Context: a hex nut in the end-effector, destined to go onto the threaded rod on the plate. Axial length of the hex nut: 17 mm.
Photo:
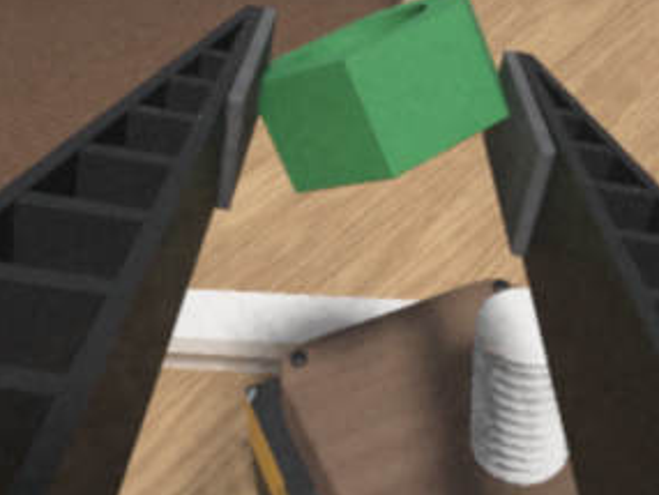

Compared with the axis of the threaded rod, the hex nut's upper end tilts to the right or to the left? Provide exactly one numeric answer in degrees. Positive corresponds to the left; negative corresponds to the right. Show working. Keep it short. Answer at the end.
Leading end at (404, 137)
10 mm back along its center line: (379, 76)
If it were straight, that would be at (404, 78)
The difference has a component of 27.0 px to the left
At about 6.85 px/mm, that's 27.0 / 6.85 = 3.9 mm
Its upper end leans asin(3.9 / 10) = 23° that way, so its leading end points to the right
=> 23

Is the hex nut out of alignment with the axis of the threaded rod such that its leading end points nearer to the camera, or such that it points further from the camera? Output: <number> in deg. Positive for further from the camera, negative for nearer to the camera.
-15

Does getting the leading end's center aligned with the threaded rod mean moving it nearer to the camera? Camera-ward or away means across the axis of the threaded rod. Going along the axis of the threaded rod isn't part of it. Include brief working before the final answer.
Leading end at (404, 137), threaded rod at (529, 322)
Gap along the axis ≈ 46.7 mm
Pushed straight on, it lands at (405, 363)
Its miss has a component of 50.5 px nearer to the camera
Scale that way ≈ 4.13 px/mm
Offset = 50.5 / 4.13 = 12.2 mm
=> no
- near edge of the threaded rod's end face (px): (530, 359)
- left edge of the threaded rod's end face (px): (479, 318)
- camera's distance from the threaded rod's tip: 17.0 cm
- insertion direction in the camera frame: [0.02, 0.88, 0.48]
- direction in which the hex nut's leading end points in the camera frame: [0.38, 0.91, 0.18]
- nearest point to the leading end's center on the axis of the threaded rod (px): (548, 102)
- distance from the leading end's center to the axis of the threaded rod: 24.9 mm
